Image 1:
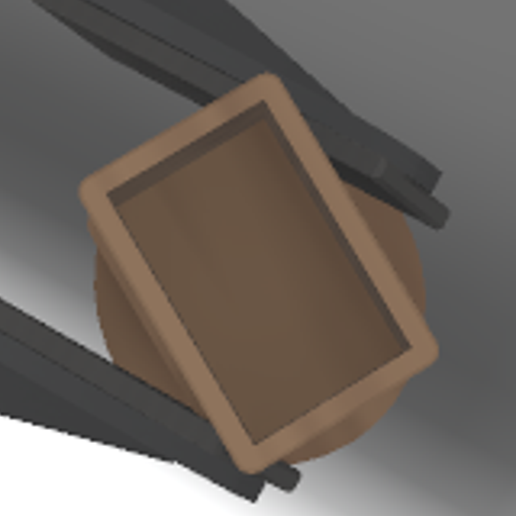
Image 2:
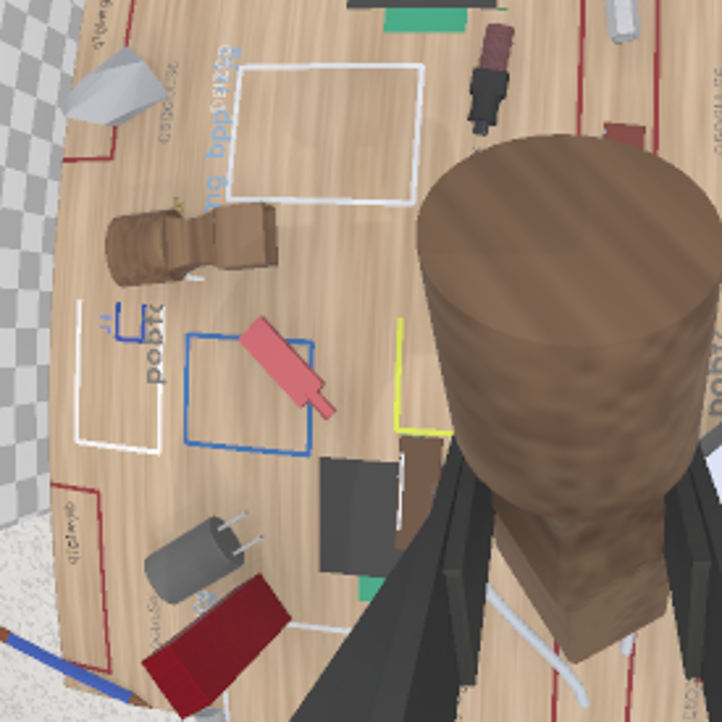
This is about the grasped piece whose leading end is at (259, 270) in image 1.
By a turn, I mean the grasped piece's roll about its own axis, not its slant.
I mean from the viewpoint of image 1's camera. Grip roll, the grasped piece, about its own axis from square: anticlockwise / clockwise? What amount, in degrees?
29° clockwise
